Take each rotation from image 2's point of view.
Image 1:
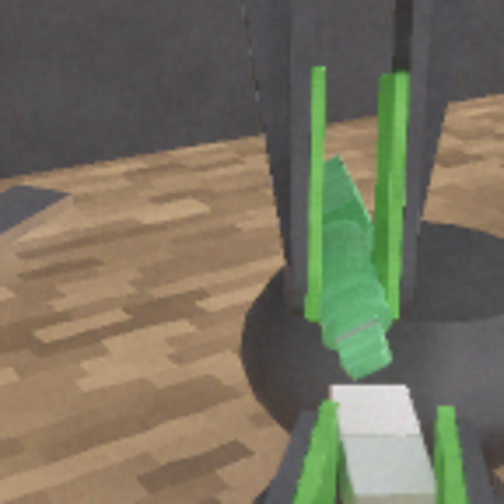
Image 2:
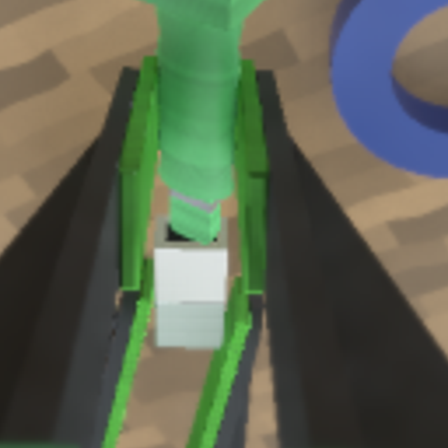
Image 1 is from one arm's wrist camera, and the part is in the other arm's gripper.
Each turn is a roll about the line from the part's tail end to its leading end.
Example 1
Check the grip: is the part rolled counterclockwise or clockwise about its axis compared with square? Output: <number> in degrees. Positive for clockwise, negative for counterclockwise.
30.9

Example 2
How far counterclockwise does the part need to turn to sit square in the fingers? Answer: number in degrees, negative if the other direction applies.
30.9

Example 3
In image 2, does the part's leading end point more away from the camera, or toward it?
away
